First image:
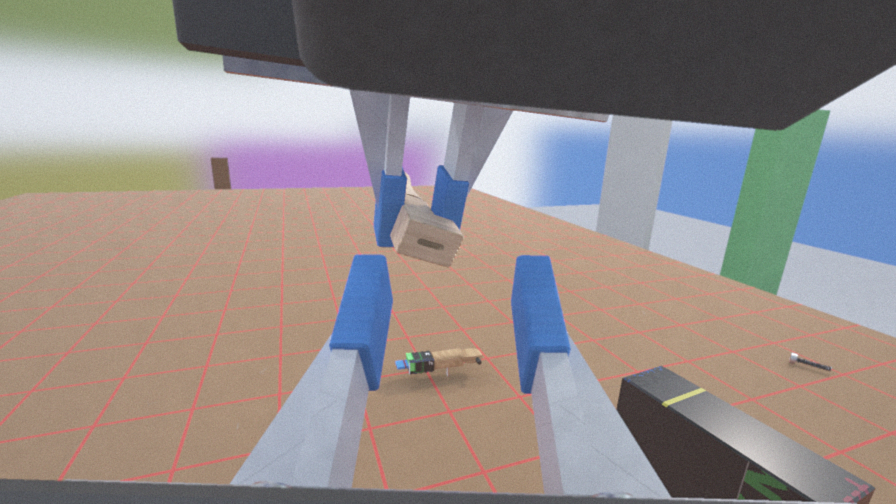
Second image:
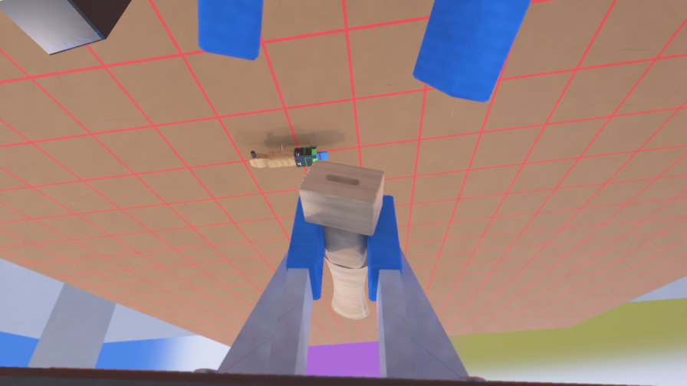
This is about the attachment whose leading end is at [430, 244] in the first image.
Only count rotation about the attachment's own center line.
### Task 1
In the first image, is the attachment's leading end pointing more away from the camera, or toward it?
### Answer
toward
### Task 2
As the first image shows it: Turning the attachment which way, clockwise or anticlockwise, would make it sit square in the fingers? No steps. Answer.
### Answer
anticlockwise
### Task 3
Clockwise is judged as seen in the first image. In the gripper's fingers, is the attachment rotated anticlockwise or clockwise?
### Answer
clockwise
